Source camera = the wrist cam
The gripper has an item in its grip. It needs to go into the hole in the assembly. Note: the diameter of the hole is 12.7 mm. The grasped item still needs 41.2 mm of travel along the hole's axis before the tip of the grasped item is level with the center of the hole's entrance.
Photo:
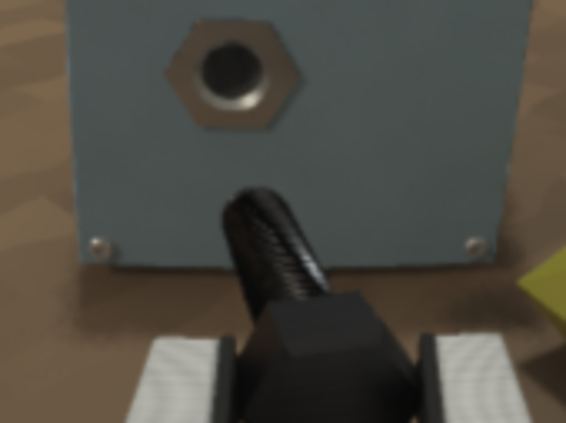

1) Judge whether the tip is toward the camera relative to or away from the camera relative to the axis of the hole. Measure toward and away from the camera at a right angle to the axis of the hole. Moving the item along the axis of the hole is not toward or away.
Away
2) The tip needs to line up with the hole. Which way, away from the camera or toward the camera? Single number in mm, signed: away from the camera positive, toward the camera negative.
-7.1
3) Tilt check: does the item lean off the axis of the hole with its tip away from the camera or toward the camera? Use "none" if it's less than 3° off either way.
Away
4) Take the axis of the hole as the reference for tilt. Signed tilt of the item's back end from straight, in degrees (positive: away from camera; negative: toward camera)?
-13°
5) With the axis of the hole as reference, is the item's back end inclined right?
Yes
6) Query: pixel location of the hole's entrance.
(231, 75)
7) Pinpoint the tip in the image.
(255, 217)
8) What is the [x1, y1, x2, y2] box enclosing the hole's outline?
[201, 47, 262, 103]
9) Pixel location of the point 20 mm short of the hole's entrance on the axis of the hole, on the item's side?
(232, 122)
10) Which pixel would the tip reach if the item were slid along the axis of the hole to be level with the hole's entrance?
(249, 106)
